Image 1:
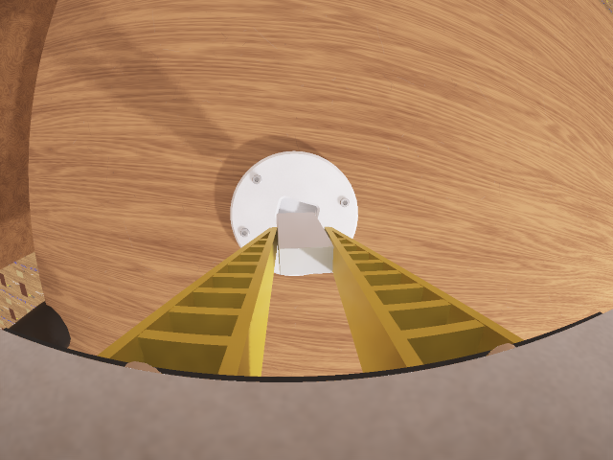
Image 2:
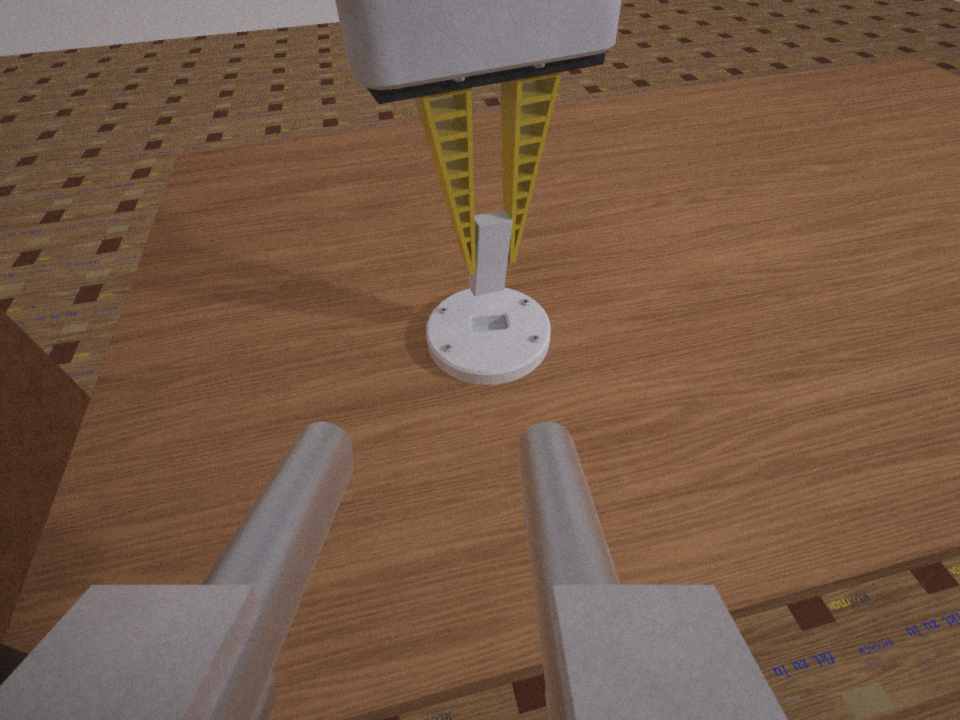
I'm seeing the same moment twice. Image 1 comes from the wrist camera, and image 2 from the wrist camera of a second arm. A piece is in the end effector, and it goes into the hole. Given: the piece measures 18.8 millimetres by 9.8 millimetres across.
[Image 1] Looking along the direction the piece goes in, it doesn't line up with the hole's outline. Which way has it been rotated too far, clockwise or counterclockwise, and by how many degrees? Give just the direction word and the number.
counterclockwise 15.1
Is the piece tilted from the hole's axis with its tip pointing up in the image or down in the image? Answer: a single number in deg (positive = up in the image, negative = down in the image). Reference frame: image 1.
2.0
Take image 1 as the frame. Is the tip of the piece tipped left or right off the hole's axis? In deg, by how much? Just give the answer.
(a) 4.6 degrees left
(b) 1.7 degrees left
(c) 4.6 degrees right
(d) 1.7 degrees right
a
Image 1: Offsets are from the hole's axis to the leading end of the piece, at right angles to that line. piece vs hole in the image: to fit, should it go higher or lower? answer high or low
low
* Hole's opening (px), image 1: (297, 212)
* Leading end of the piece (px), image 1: (295, 222)
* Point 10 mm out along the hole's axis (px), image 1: (297, 216)
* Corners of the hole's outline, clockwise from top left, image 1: (281, 197), (318, 207), (312, 228), (276, 218)
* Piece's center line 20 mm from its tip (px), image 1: (299, 235)
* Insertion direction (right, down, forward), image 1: [-0.04, -0.27, 0.96]
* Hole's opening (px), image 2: (489, 321)
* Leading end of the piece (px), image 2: (486, 288)
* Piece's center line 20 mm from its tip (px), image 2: (488, 260)
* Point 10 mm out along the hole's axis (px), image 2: (489, 309)
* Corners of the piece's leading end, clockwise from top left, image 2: (468, 286), (497, 279), (504, 290), (474, 296)
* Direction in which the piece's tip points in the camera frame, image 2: [-0.06, 0.66, 0.75]
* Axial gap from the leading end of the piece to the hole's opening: 0.026 m
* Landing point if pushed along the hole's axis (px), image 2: (487, 321)
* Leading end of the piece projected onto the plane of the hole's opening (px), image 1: (295, 211)
